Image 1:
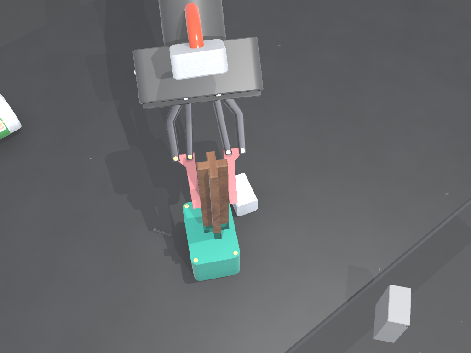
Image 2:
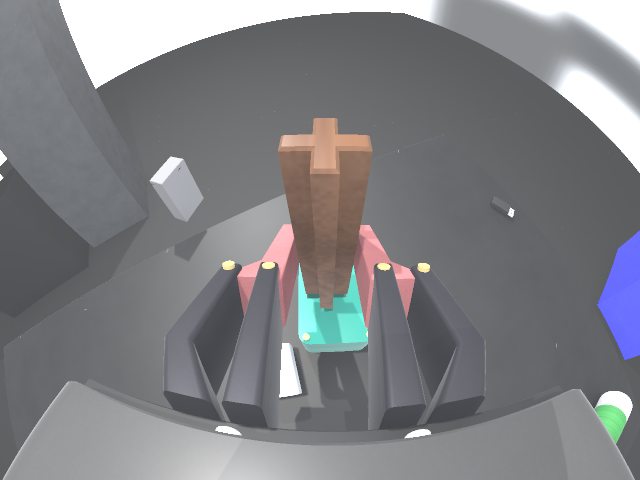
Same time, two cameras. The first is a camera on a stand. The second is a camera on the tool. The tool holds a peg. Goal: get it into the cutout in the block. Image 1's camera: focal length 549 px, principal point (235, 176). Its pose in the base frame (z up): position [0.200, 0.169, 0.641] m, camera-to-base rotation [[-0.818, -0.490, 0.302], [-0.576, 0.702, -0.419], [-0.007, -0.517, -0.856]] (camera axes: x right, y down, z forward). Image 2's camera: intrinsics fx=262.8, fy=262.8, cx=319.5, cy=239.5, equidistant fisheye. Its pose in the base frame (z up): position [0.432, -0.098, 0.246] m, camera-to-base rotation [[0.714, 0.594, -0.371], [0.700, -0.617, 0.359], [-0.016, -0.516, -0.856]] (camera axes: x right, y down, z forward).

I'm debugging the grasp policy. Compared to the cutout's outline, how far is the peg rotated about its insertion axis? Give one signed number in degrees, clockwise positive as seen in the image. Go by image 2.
3°
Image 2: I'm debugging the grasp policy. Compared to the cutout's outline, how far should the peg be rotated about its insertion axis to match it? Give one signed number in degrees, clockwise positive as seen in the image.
-3°
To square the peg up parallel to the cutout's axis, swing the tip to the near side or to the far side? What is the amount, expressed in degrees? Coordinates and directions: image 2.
Far side, 1 deg
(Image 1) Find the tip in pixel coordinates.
(215, 221)
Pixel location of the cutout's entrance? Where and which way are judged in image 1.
(216, 227)
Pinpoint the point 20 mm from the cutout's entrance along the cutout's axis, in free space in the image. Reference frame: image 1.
(215, 219)
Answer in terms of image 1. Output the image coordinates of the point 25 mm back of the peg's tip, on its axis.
(215, 212)
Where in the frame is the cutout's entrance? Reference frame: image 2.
(326, 292)
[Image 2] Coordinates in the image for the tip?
(326, 289)
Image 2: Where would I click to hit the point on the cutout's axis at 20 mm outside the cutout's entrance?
(326, 283)
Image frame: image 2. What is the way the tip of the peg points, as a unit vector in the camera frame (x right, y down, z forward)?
[0.03, 0.53, 0.85]
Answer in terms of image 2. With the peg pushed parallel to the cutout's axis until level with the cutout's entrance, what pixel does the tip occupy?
(326, 294)
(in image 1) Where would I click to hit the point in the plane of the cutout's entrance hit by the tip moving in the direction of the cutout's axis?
(216, 226)
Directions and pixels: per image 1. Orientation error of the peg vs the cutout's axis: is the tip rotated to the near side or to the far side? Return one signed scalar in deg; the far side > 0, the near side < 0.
+1
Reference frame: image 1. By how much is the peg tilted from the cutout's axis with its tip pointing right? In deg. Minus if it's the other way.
-1
